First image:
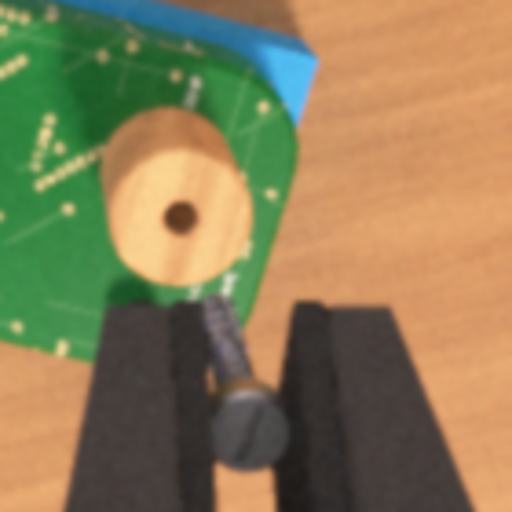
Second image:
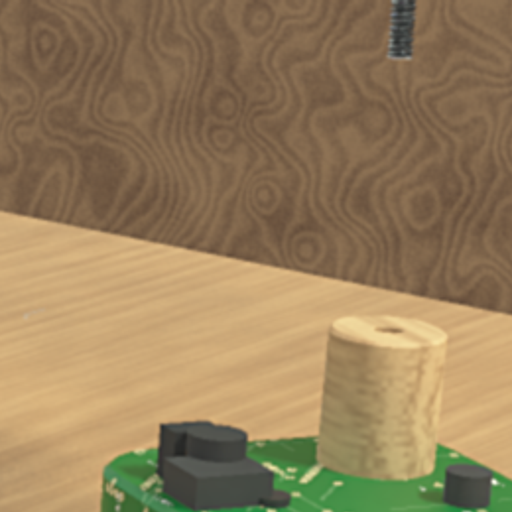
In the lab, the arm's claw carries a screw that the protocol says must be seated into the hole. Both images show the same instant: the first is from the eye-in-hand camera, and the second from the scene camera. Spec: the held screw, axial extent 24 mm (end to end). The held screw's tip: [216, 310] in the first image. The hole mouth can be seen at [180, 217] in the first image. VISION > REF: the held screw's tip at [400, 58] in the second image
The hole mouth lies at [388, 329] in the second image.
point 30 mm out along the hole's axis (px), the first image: [216, 331]
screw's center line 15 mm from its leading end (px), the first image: [235, 382]
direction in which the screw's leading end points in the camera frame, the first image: [0.00, -0.24, 0.97]
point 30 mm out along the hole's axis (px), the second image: [414, 69]
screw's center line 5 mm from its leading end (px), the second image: [403, 13]
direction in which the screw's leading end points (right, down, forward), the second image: [-0.02, 0.95, 0.32]
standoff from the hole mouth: 30.9 mm
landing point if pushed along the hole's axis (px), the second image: [374, 325]
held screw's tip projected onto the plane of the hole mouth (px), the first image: [179, 196]

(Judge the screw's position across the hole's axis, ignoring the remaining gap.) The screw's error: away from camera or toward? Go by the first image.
Toward the camera.

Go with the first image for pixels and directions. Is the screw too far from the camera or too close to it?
Too close to the camera, by 2.0 mm.

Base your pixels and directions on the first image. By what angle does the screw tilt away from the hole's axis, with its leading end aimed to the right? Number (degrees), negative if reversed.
1

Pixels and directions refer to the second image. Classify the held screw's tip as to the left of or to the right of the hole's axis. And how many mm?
1.7 mm left

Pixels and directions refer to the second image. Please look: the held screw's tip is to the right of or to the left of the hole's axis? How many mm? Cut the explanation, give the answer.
1.7 mm left

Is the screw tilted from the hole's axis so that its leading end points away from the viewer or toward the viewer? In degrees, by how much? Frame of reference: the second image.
0 degrees

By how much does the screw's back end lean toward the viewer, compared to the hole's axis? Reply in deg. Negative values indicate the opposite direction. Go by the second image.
0
